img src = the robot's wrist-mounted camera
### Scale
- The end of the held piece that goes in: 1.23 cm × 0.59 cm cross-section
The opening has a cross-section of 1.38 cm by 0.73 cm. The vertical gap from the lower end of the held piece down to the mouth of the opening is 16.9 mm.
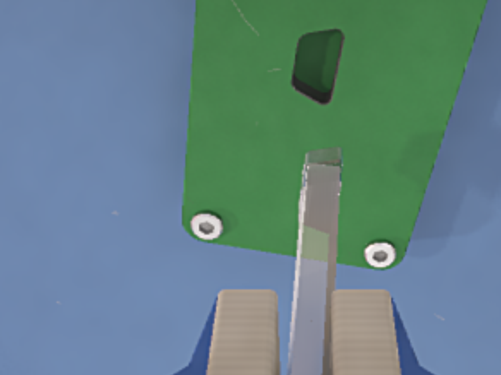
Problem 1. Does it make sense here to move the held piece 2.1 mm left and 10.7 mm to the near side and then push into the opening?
No. Tilt the held piece's rear end 12° to the near side, pivoting on its tip. Twist it 3° clockwise, as seen from its rear end. Then make that move, and guide it straight in.
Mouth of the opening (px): (316, 66)
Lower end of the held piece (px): (320, 171)
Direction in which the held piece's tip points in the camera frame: [0.05, -0.80, 0.60]
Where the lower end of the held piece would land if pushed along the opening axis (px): (323, 122)
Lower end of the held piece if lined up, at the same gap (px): (312, 111)
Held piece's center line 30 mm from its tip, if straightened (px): (313, 286)
